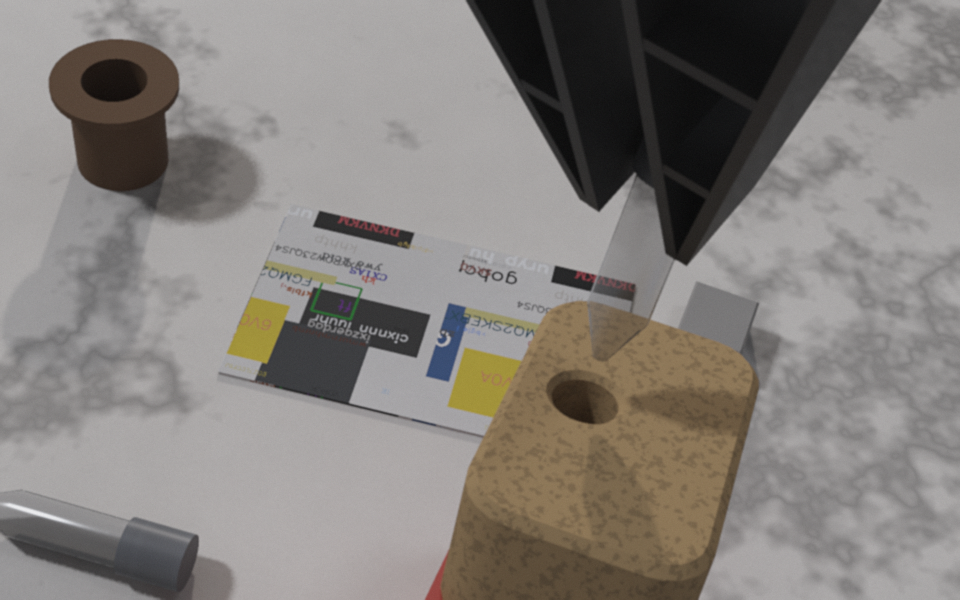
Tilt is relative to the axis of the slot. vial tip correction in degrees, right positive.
5
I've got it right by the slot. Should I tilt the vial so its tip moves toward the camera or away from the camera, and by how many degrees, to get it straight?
Tip away from the camera, 4°
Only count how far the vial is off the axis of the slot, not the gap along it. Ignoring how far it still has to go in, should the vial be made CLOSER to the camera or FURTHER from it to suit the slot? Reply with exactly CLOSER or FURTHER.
CLOSER
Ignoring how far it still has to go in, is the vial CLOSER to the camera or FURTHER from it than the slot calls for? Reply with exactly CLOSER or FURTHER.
FURTHER
